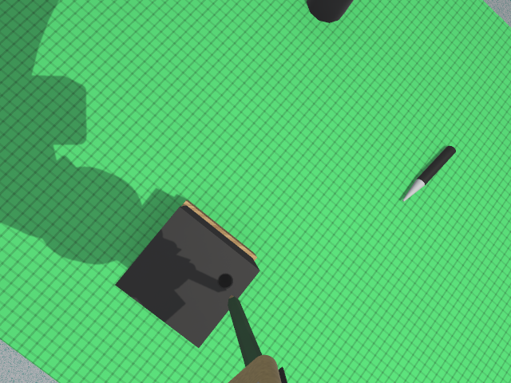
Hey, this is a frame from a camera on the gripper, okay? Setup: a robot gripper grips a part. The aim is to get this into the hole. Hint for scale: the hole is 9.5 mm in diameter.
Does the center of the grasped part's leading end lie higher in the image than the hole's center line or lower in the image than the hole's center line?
Lower
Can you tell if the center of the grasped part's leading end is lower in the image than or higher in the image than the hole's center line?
Lower
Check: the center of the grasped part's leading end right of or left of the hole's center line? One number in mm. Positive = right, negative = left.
3
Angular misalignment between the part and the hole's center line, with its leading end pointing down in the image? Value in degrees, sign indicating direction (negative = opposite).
0
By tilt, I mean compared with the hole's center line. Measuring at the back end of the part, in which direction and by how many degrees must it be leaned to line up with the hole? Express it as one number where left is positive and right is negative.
+3°
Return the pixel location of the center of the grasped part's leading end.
(230, 295)
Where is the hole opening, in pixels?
(225, 281)
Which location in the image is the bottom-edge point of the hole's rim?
(225, 288)
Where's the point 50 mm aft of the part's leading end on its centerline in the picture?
(240, 321)
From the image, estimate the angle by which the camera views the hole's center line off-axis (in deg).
13°
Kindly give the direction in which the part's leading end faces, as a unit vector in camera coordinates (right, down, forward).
[-0.17, 0.01, 0.99]
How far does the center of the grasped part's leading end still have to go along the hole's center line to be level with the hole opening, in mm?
Can't tell exactly from nearly end-on: about 3 to 28 mm. A look from the side would settle it.
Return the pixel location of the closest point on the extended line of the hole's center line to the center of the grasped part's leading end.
(225, 284)
